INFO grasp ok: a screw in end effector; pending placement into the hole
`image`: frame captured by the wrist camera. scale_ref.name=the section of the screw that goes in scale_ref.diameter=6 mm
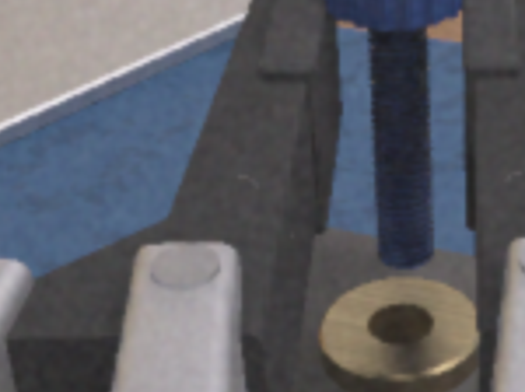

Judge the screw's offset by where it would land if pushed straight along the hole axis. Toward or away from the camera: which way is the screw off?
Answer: Away from the camera
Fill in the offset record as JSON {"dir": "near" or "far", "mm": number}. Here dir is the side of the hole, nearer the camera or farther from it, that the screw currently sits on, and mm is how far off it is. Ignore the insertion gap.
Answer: {"dir": "far", "mm": 7}
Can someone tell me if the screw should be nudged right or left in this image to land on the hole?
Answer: It should be nudged left.
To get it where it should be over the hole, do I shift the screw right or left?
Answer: left
